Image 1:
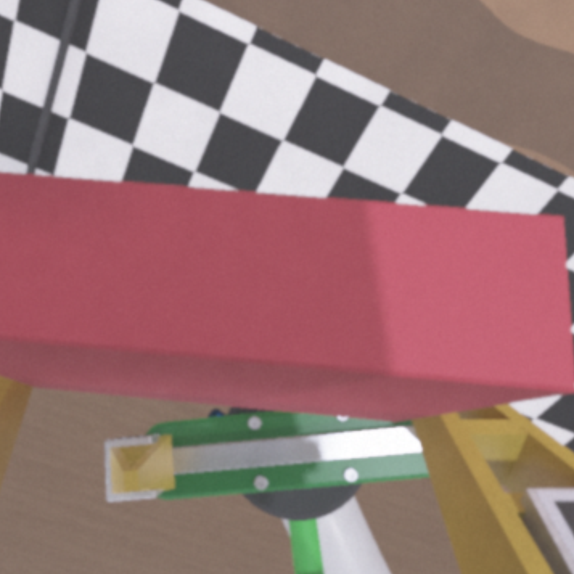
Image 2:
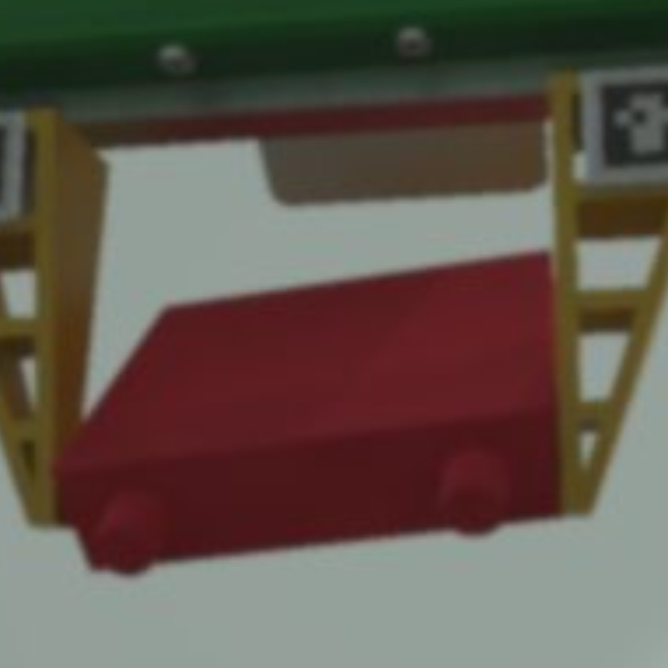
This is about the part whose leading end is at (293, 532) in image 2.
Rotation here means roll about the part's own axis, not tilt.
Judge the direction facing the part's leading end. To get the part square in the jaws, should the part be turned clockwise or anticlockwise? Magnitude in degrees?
5.4° clockwise
